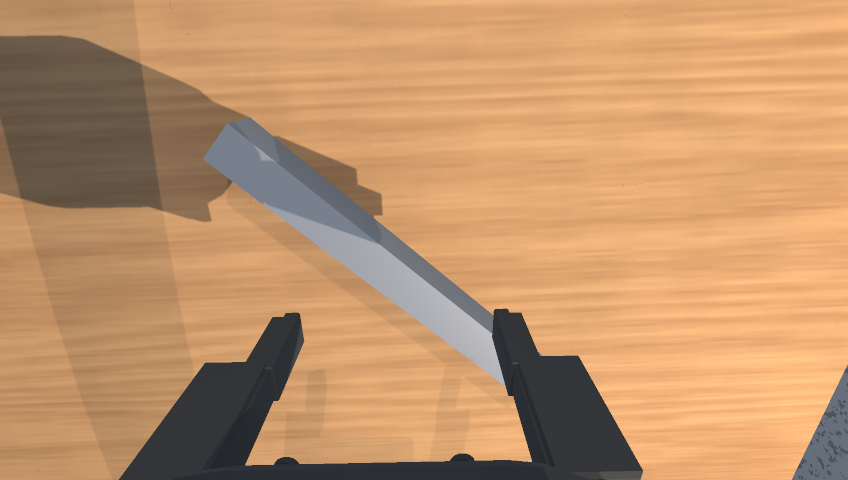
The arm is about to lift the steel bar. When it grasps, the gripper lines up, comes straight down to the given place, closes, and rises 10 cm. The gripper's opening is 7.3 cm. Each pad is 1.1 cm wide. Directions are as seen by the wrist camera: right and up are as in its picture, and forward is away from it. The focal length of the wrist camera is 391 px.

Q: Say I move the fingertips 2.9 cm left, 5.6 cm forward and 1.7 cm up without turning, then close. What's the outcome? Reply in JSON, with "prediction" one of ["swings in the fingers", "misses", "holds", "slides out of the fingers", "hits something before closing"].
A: {"prediction": "hits something before closing"}

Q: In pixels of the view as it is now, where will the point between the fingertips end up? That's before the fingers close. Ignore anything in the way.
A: (349, 269)

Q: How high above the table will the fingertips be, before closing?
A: 1.5 cm

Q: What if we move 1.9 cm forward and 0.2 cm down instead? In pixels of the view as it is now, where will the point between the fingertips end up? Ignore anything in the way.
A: (400, 319)

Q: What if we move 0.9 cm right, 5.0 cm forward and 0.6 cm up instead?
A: (421, 292)

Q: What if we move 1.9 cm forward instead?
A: (400, 315)

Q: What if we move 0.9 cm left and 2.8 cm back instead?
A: (363, 344)

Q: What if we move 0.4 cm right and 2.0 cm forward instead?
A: (410, 315)

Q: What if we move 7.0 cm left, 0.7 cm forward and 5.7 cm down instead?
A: (225, 463)

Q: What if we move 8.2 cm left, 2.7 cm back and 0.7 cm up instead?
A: (131, 321)

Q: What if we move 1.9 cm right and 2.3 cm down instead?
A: (448, 385)
